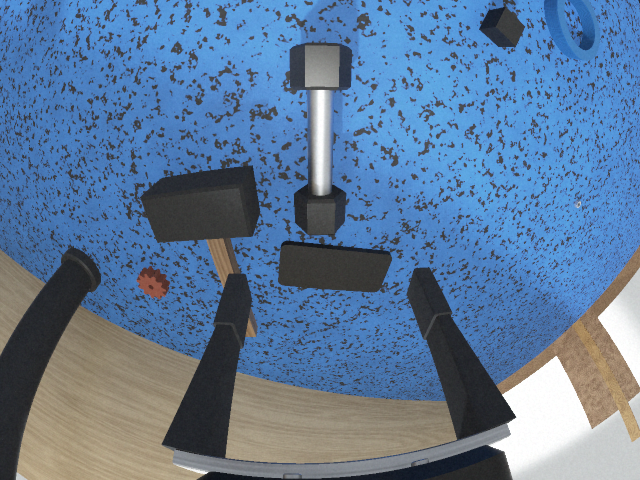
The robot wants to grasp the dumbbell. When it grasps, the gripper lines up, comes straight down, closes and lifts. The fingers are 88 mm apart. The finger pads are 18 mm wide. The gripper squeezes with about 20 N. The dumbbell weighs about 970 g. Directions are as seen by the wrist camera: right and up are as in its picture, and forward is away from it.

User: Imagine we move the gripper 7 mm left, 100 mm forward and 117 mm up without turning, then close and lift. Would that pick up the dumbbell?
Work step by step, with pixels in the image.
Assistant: Open fingertips: (273, 143) and (364, 142)
Their height above the table: 18 mm
Way in: clear.
The fingers overlap it by 17 mm from their tips.
Width at the pads: 23 mm
Once gripped, the pads press on it head-on.
Weight: about 970 g
Center of mass: (320, 142), 2 mm horizontally from the middle of where it's gripped
The pads can hold that.
Answer: Yes

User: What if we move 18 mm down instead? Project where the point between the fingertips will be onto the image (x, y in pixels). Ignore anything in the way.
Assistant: (331, 318)

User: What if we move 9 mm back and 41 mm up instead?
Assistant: (332, 206)

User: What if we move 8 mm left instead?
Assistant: (316, 285)

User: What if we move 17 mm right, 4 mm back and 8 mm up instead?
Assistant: (365, 272)
